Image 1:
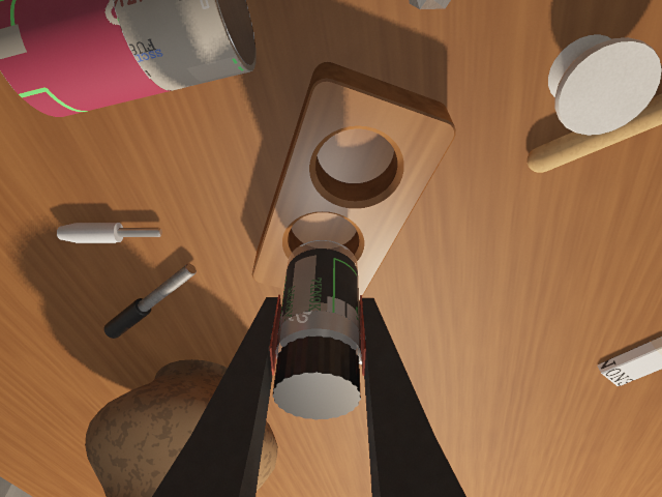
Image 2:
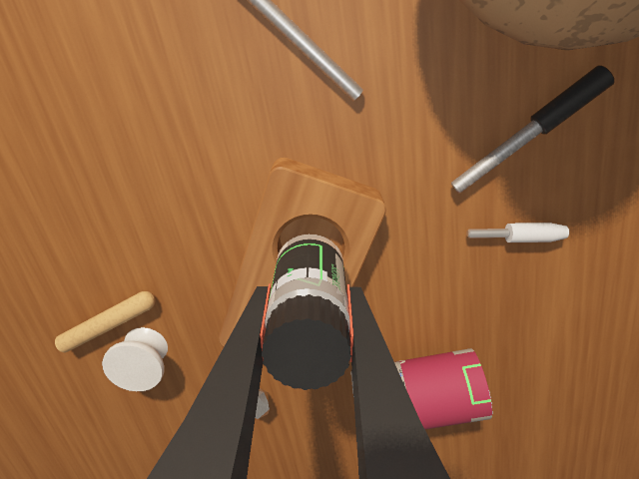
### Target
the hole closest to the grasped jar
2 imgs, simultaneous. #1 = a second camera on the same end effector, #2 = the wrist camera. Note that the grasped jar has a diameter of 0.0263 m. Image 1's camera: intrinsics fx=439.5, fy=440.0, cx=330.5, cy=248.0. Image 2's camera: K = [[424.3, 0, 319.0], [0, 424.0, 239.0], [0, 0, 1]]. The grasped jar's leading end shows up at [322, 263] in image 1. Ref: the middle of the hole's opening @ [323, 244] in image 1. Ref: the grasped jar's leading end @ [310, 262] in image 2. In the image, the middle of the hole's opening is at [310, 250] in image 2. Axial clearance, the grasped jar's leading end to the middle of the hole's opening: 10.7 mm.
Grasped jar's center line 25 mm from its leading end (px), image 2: [308, 296]
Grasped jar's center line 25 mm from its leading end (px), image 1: [320, 314]
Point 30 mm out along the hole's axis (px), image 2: [309, 287]
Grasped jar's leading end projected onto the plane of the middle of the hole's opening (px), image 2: [310, 250]
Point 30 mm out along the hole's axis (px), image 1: [321, 301]
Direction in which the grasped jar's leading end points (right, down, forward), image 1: [0.02, -0.66, 0.76]
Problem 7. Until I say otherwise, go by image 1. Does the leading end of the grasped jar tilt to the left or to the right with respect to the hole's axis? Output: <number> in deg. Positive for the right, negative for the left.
0.3
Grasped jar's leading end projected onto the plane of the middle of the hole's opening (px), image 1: [323, 244]
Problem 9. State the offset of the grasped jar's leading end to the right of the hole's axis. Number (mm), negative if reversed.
0.0
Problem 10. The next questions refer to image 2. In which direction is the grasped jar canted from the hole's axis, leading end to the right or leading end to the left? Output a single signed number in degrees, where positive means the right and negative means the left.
-0.3
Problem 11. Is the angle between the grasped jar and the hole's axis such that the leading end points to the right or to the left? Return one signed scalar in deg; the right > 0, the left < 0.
-0.3
